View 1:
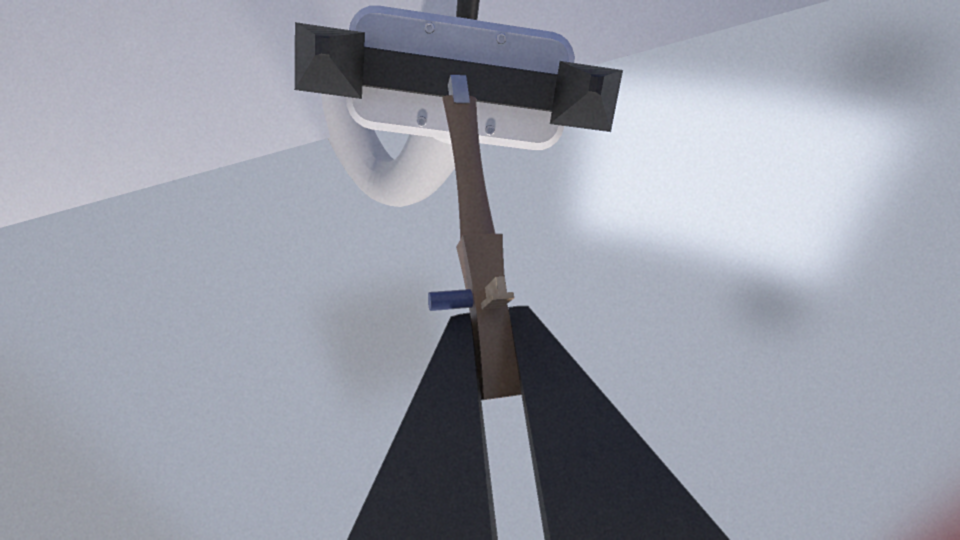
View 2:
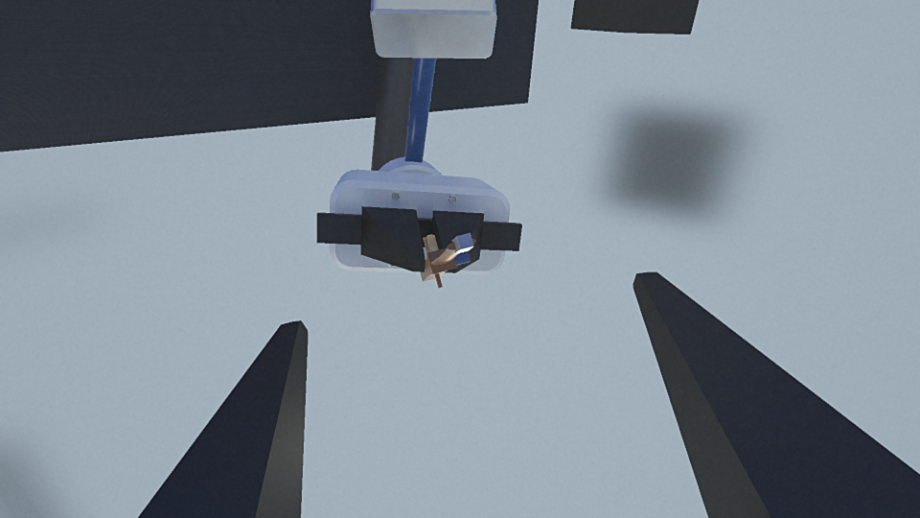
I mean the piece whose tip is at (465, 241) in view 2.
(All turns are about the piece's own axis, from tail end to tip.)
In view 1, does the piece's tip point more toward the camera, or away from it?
away
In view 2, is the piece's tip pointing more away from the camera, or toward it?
toward
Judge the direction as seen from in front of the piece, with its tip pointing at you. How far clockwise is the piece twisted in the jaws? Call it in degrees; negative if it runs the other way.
-16
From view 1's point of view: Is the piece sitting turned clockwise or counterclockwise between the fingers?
clockwise
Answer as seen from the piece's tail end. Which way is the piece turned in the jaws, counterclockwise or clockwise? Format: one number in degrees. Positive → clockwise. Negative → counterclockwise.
16
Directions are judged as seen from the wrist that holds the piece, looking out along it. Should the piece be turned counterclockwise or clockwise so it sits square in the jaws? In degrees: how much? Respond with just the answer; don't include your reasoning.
16° counterclockwise
